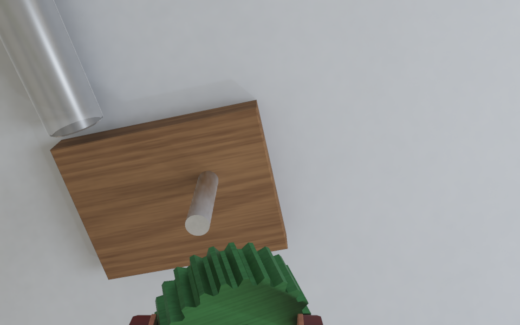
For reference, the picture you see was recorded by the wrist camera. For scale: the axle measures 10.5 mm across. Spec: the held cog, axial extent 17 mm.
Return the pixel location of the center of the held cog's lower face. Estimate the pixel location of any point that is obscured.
(226, 299)
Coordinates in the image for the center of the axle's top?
(197, 225)
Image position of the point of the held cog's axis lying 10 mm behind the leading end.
(233, 322)
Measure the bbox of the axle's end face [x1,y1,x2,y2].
[185, 215, 209, 235]
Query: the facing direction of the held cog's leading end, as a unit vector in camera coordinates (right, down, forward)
[-0.30, -0.45, 0.84]
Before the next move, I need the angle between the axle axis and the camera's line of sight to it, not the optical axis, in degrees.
34
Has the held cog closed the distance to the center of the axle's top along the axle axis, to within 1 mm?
no
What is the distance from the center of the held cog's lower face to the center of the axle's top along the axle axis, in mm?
44.1
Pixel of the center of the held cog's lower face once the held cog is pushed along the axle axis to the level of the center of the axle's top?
(233, 226)
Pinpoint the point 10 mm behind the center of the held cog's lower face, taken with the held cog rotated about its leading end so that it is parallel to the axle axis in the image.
(224, 321)
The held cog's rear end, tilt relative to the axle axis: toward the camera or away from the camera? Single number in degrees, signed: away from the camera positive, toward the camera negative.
0
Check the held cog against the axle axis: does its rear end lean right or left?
right
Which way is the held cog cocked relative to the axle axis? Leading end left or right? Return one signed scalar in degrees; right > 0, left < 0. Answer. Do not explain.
-18
